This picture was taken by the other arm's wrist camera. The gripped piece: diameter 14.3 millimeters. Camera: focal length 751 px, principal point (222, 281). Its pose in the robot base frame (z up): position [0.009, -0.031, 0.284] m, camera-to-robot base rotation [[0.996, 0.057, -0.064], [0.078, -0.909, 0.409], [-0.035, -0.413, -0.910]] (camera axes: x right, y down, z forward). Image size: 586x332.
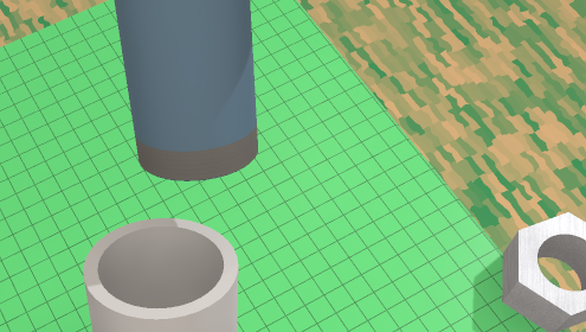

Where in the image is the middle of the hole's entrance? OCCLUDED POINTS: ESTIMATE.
(161, 264)

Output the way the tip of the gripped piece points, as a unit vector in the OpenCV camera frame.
[0.08, 0.82, 0.56]

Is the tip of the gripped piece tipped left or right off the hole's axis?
Right

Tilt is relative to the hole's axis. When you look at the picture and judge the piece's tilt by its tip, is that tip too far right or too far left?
The tip is too far right.

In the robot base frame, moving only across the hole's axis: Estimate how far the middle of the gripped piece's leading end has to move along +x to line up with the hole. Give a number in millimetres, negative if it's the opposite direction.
-4

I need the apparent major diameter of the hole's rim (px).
126

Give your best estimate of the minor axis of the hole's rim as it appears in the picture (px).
82

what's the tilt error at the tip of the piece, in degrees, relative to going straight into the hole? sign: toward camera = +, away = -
+8°

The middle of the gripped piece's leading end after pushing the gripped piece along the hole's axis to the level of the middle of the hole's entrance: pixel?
(200, 220)

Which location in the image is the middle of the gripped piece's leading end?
(198, 156)

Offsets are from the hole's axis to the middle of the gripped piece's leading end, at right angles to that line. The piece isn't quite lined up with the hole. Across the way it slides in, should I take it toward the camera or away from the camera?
toward

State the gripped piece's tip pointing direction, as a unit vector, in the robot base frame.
[0.09, -0.51, -0.85]

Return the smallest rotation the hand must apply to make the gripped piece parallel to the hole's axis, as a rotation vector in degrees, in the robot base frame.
[7, 5, -2]

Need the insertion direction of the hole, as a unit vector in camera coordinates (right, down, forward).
[0.00, 0.74, 0.67]

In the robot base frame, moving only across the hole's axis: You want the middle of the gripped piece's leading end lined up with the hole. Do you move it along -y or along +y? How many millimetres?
8 mm -y

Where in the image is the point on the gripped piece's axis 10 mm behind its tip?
(190, 74)
